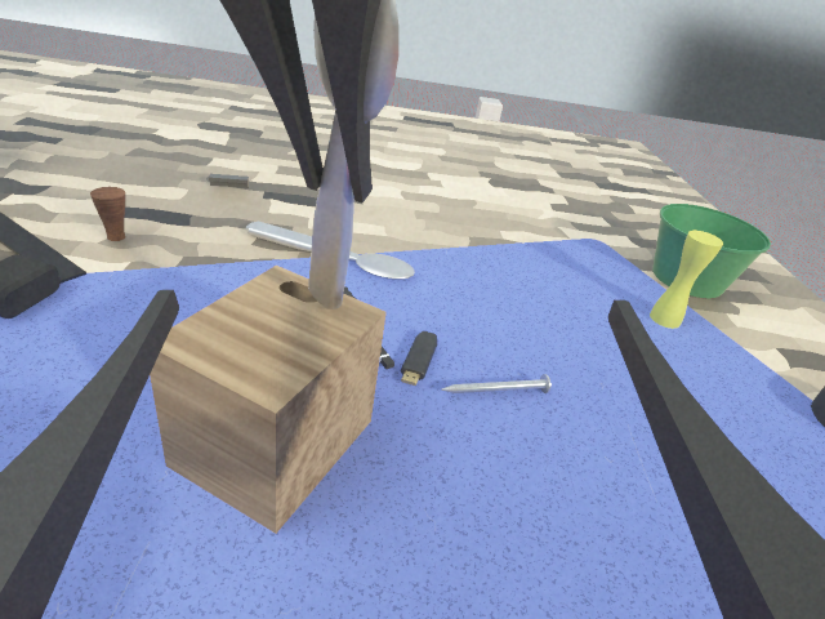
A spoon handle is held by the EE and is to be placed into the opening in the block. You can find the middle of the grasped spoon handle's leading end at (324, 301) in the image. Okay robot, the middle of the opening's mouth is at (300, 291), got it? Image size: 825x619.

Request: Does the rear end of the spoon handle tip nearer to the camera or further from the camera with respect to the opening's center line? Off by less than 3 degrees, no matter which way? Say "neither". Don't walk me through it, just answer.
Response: Nearer
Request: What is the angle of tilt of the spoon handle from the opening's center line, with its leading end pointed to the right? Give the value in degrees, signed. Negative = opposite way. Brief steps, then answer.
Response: Leading end at (324, 301)
50 mm back along its center line: (335, 207)
If it were straight, that would be at (331, 179)
The difference has a component of 3.8 px to the right
At about 3.08 px/mm, that's 3.8 / 3.08 = 1.2 mm
Its rear end leans asin(1.2 / 50) = 1° that way, so its leading end points to the left
=> -1
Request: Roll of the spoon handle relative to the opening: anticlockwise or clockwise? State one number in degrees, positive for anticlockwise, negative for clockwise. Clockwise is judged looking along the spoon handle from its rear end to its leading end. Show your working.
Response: Across its leading end, its midline runs from (316, 294) to (332, 308)
Matched to the opening, that would run from (314, 295) to (334, 307)
So it's rolled about 11° clockwise
=> -11
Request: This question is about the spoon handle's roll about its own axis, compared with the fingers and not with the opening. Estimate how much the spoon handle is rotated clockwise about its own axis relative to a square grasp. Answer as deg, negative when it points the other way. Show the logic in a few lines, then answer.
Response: Across its leading end, its midline runs from (316, 294) to (332, 308)
Square in the fingers, that would run from (314, 295) to (334, 306)
So it's rolled about 15° clockwise
=> 15
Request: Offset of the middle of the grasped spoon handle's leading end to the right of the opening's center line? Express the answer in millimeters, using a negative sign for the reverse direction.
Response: 9.5
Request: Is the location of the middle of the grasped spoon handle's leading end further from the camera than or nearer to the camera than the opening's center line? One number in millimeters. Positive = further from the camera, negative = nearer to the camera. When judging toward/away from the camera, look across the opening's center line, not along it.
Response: -11.2
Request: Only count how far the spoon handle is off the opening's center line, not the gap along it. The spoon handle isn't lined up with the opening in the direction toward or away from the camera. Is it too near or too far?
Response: Too near
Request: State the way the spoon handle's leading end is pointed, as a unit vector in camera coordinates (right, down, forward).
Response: [-0.20, 0.59, 0.79]
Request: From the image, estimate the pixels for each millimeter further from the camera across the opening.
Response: 1.4
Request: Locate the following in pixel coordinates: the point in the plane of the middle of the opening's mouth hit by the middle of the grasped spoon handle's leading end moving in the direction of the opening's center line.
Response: (323, 308)
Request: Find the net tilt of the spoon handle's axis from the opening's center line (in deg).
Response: 19 degrees
